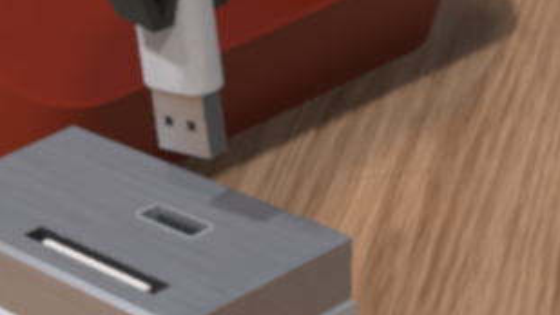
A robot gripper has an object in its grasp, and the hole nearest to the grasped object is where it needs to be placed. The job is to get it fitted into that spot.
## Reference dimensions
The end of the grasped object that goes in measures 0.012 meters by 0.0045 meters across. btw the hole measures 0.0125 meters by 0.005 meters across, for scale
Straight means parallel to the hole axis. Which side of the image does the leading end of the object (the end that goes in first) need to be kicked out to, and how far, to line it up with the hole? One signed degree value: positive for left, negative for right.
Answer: 6°
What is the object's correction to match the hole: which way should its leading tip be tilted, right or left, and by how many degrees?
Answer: Left, 6 degrees
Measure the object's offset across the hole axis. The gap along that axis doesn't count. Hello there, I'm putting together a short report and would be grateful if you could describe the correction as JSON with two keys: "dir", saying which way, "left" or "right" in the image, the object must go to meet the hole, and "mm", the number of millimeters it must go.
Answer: {"dir": "left", "mm": 3.6}
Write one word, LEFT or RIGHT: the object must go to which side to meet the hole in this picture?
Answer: LEFT
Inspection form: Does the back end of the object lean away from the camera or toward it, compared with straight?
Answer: The back end leans 5° away from the camera.
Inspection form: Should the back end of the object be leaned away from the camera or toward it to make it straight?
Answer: The back end should be leaned 5° toward the camera.
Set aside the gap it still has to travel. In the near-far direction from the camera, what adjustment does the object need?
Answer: Move it farther from the camera.
